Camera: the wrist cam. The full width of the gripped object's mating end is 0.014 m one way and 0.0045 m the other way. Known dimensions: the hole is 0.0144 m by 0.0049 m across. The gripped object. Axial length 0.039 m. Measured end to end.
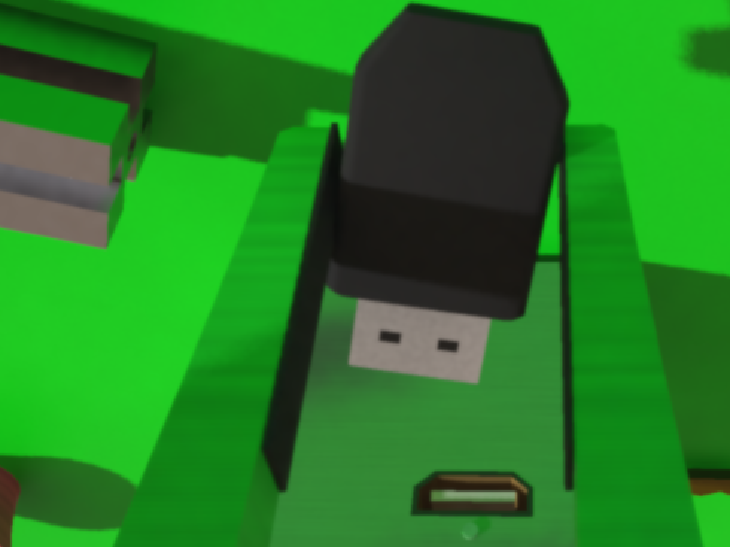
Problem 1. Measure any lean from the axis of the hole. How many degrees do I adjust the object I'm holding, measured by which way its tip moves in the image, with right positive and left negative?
16°

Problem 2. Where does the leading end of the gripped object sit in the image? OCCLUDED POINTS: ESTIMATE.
[414, 364]

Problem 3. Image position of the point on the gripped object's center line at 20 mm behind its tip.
[443, 198]

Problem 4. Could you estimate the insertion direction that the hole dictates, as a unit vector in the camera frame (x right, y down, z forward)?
[0.02, 0.70, 0.71]

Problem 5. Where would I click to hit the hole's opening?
[473, 493]

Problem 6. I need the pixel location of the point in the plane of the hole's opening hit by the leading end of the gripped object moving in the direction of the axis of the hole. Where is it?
[437, 500]

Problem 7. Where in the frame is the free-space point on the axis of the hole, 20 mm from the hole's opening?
[463, 411]

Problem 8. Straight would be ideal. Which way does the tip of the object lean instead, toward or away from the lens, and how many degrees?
Toward the lens, 22°

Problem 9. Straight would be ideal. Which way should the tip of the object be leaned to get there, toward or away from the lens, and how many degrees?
Away from the lens, 22°

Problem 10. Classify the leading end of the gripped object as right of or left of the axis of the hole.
left

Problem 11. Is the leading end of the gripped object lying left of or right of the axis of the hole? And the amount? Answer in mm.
4.7 mm left

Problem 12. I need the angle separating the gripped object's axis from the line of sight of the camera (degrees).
58

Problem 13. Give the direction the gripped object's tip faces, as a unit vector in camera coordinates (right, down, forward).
[-0.19, 0.92, 0.35]

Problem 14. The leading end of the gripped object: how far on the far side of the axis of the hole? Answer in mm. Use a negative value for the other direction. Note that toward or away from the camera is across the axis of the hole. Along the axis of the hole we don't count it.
0.0
